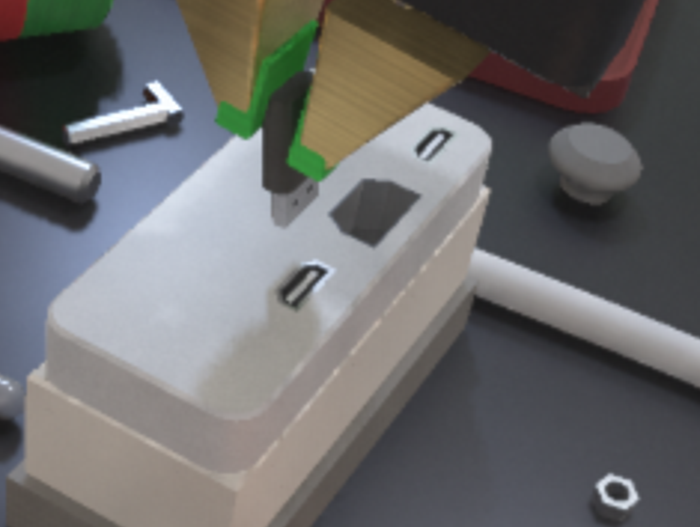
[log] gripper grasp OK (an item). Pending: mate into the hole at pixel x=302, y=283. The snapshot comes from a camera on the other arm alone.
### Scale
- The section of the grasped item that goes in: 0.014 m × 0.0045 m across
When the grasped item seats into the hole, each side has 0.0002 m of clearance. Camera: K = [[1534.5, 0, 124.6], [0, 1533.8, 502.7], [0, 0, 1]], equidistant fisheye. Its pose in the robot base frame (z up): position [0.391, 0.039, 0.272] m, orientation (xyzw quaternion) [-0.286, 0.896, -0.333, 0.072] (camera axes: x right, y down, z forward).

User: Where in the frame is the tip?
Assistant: (292, 209)
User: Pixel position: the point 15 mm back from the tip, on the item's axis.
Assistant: (293, 148)
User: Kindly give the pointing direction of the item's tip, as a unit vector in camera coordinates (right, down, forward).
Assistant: [0.05, 0.70, 0.71]
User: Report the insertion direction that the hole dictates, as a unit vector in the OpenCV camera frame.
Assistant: [-0.06, 0.64, 0.77]
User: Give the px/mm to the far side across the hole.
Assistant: 3.2
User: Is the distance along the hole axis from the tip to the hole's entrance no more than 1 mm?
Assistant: No
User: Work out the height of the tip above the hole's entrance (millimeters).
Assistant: 9
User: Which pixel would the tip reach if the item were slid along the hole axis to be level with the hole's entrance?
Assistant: (287, 242)
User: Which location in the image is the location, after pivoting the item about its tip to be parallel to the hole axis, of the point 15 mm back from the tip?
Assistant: (302, 152)
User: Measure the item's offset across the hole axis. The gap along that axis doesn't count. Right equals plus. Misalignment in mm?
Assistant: -5 mm
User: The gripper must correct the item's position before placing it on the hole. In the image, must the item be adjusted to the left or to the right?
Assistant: To the right
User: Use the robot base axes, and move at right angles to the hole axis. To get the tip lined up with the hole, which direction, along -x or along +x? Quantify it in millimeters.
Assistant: 9 mm -x
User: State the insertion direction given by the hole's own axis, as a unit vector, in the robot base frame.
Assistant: [0.00, 0.00, -1.00]
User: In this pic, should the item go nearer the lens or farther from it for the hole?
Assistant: Nearer
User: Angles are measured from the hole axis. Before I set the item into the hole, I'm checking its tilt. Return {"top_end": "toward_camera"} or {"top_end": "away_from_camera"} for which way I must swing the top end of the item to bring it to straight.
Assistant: {"top_end": "toward_camera"}
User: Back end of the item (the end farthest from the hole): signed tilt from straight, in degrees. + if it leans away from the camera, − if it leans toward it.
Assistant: 3°
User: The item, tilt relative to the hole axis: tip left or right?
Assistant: Right
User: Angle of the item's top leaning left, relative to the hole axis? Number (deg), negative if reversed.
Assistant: 7
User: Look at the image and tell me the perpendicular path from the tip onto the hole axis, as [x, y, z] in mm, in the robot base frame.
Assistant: [-9.0, 9.3, 0.0]
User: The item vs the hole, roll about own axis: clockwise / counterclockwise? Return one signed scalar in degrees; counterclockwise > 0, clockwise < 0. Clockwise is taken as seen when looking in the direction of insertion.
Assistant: 0
